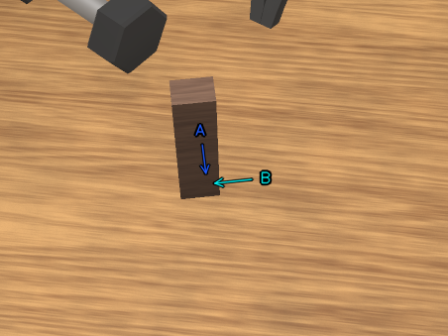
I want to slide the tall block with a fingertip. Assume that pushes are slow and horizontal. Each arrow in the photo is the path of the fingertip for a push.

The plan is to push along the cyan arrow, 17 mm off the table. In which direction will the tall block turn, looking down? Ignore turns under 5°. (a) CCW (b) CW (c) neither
b
